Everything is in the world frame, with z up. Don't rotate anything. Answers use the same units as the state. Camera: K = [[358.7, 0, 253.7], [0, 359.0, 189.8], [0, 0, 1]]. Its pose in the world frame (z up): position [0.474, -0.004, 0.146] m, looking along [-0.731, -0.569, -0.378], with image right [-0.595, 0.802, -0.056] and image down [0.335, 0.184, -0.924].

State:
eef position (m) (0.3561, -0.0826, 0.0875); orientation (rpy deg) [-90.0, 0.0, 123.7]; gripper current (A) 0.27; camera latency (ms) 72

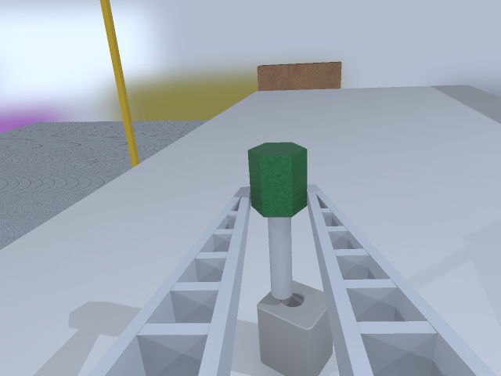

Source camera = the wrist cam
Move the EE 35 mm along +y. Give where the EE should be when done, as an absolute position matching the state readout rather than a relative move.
(0.3561, -0.0476, 0.0875)

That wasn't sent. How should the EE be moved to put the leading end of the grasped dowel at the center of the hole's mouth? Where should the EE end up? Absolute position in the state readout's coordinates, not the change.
(0.3531, -0.0788, 0.0835)
